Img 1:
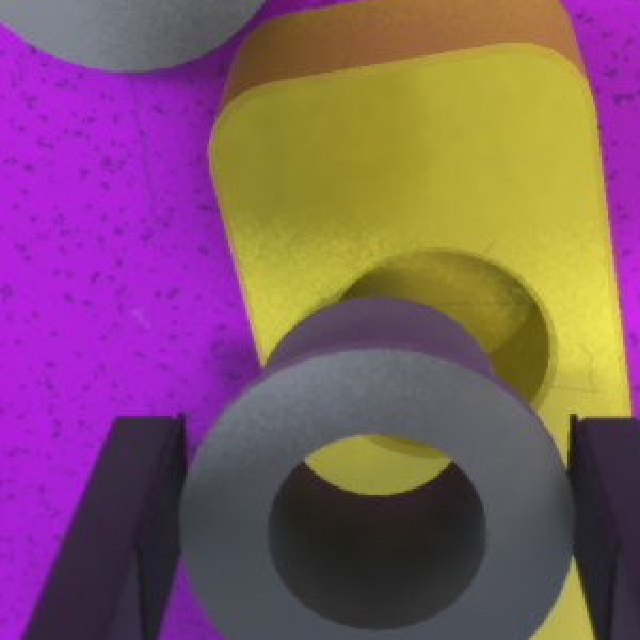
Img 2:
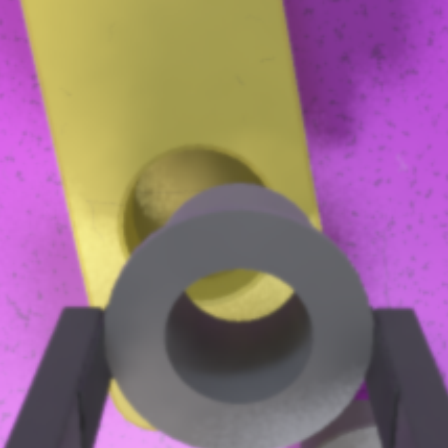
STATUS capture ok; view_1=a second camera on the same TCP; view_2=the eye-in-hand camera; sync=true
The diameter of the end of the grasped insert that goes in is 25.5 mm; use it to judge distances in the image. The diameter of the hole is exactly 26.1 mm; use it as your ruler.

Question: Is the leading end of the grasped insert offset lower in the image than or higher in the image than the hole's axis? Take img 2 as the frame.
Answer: Lower
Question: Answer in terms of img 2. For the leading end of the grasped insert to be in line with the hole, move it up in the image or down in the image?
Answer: Up
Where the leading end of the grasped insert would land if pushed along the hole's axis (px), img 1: (381, 332)
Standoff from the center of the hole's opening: 16.8 mm
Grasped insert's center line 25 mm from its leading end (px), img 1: (377, 522)
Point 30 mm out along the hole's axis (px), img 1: (440, 512)
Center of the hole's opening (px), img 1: (436, 357)
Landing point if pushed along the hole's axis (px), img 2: (237, 245)
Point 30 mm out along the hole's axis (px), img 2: (195, 259)
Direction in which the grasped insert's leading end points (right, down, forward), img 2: [-0.02, -0.37, 0.93]
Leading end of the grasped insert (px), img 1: (377, 412)
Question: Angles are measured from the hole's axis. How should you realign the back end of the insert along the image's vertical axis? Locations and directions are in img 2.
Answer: Tilt it up
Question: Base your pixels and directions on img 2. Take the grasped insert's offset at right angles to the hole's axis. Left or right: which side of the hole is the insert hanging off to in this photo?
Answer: right
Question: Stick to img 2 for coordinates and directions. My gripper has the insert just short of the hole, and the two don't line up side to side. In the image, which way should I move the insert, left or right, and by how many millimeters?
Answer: Left, 6.3 mm
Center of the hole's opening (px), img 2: (200, 226)
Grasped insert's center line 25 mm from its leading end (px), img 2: (238, 330)
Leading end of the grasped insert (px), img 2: (239, 263)
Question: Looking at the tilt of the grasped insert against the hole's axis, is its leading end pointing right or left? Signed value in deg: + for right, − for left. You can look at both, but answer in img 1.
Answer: -1
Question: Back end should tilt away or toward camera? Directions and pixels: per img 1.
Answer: away
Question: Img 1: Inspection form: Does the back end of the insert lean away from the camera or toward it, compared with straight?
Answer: The back end leans 10° toward the camera.
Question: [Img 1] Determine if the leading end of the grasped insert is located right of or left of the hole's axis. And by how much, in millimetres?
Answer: Left, 6.3 mm
